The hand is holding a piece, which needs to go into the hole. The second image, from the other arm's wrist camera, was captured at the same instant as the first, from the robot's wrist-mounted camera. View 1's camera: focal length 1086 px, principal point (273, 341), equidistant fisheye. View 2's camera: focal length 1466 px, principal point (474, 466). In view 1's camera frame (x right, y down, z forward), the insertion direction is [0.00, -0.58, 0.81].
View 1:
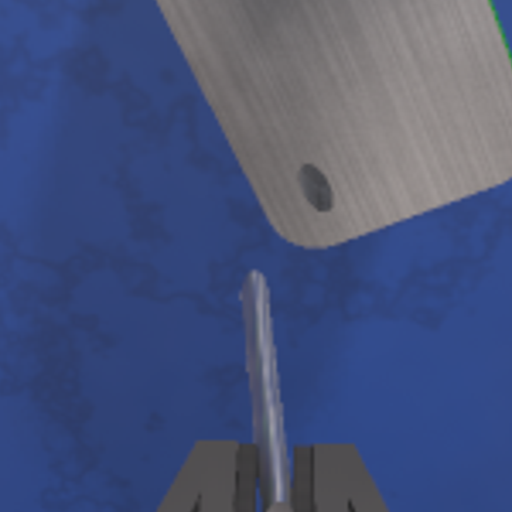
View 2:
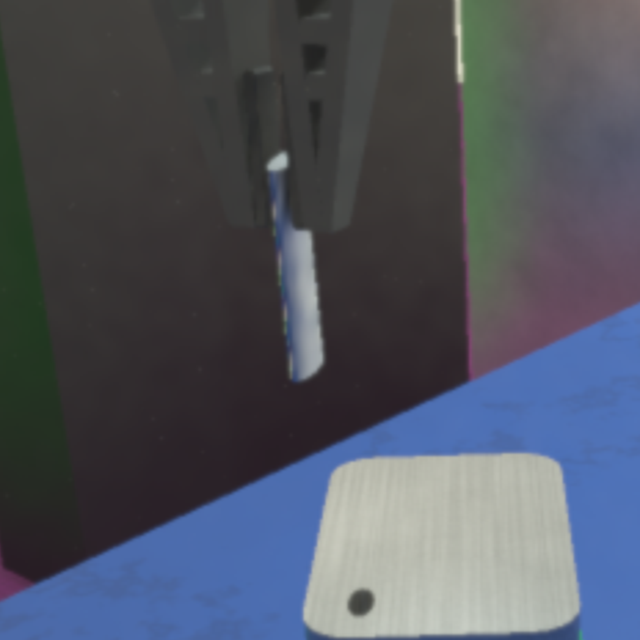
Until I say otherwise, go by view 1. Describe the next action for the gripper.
Tilt the piece's rear end 4° left and 10° toward the camera, pivoting on its leading end. Turn it 25° counterclockwise, as seen from its rear end. Shift the piece 0.009 m right and 0.005 m away from the camera. Then push it straight in.
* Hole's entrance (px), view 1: (316, 188)
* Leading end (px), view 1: (254, 294)
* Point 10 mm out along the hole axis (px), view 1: (318, 219)
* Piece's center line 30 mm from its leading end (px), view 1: (275, 490)
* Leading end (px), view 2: (307, 368)
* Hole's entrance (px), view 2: (361, 602)
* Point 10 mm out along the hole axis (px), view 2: (356, 547)
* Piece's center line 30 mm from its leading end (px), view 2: (288, 188)
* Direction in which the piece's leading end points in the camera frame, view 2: [0.02, 0.82, 0.58]
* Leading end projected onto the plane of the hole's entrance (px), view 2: (325, 579)
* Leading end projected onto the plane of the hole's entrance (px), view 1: (257, 161)
